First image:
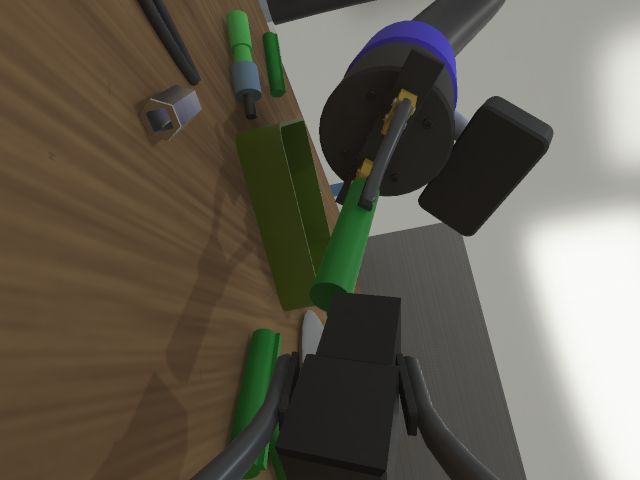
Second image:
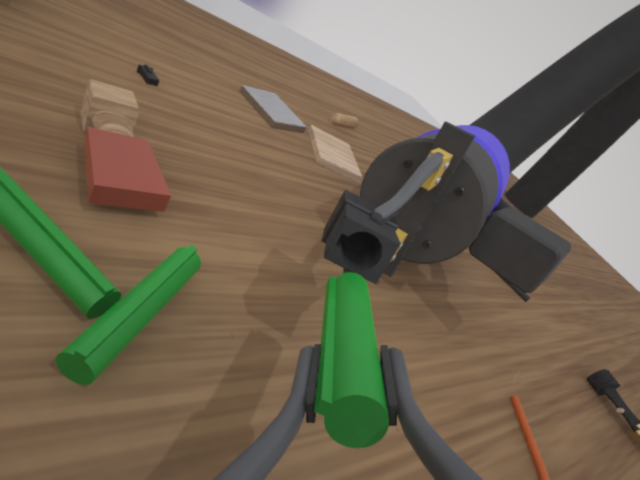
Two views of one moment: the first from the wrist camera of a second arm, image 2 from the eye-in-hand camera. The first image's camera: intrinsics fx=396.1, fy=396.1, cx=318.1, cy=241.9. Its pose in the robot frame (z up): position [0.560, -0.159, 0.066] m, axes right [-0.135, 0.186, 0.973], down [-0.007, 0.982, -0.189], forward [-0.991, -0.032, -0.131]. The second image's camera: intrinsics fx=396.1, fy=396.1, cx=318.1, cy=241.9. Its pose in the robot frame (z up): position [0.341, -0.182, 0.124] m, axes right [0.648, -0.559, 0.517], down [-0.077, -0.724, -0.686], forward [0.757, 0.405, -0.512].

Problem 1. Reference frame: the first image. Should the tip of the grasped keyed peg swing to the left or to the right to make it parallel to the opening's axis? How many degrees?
Left, 0.2°
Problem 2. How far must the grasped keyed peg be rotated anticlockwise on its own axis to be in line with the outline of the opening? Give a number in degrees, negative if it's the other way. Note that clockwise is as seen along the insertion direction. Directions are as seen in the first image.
-1.9
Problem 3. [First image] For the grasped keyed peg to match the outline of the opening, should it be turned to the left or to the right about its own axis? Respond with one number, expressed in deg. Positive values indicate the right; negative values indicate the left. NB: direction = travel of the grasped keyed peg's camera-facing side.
-1.9
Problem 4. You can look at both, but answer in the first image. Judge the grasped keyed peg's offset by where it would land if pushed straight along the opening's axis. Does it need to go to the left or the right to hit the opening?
right
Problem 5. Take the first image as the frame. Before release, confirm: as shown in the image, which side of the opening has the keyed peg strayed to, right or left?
Left
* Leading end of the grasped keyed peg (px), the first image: (329, 298)
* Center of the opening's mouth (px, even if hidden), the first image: (369, 321)
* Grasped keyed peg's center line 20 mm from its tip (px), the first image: (344, 254)
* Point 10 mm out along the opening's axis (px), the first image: (375, 295)
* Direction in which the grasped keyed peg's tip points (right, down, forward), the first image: [-0.25, 0.60, -0.76]
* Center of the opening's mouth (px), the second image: (361, 251)
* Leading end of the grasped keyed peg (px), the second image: (349, 289)
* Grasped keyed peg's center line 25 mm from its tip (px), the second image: (351, 326)
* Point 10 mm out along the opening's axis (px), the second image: (362, 261)
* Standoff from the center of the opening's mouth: 5.3 mm
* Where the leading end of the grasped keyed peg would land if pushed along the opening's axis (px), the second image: (349, 283)
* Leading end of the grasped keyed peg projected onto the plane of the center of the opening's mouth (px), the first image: (325, 311)
